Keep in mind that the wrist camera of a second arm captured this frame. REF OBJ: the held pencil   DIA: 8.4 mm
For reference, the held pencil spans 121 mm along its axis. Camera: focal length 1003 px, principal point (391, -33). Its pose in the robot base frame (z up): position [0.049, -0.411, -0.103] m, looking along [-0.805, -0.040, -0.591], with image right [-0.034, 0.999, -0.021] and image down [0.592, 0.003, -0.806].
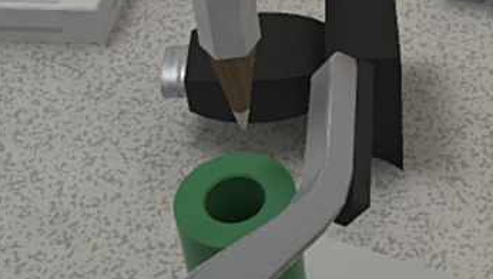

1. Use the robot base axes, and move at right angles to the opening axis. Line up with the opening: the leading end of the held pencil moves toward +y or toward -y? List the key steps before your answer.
Move to the right ≈ -2.8 mm, along [-0.27, 0.96, 0.00]
Move further from the camera ≈ -6.5 mm, along [-0.96, -0.27, 0.00]
y: -2.8 × 0.96 + -6.5 × -0.27 = -0.9 mm
So: -y
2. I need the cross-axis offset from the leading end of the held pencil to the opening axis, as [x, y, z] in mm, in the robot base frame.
[7.1, -1.0, 0.0]
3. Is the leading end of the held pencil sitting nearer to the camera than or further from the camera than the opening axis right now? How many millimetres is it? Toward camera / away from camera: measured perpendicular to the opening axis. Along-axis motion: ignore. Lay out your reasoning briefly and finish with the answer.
Lower end at (243, 127), opening at (235, 197)
Gap along the axis ≈ 7.3 mm
Pushed straight in, it lands at (248, 161)
Its miss has a component of 32.7 px further from the camera
Scale that way ≈ 5.0 px/mm
Offset = 32.7 / 5.0 = 6.5 mm
So: further, 6.5 mm
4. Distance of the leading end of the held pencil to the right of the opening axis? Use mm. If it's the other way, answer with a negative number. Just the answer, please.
2.8
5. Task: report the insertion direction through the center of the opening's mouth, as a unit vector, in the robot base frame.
[0.00, 0.00, -1.00]
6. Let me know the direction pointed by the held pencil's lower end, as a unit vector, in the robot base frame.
[0.00, 0.00, -1.00]
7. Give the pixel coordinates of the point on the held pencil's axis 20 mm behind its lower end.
(227, 23)
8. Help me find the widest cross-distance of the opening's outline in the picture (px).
62 px
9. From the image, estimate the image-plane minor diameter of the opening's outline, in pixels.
46 px
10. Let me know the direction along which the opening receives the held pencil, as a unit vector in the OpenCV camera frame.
[0.02, 0.81, 0.59]
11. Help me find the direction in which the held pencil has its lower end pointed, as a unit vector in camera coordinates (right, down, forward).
[0.02, 0.81, 0.59]
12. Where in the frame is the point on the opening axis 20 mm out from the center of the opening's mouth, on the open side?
(218, 98)
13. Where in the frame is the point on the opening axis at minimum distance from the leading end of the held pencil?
(229, 163)
